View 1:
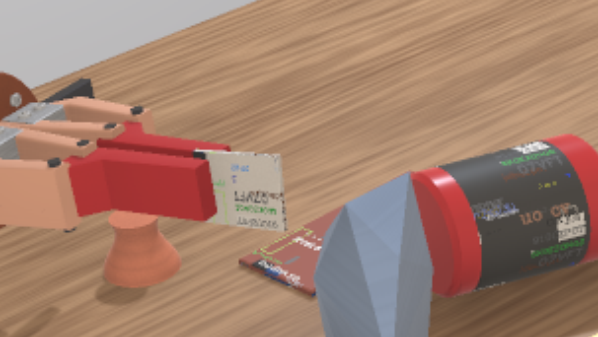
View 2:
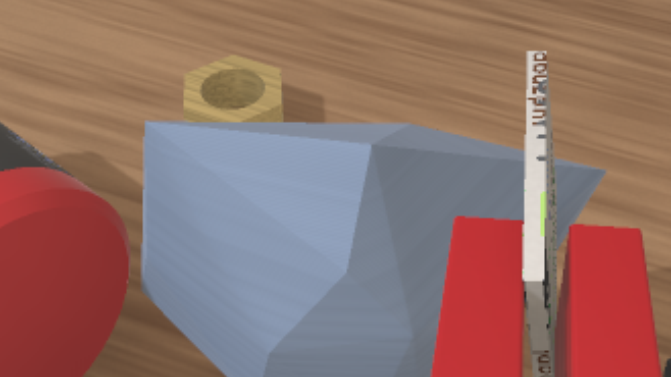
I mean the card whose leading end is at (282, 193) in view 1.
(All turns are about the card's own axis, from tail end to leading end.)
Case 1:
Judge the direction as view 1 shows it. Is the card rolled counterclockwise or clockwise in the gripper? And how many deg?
Clockwise, 8°
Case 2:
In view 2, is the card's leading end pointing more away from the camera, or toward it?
Away
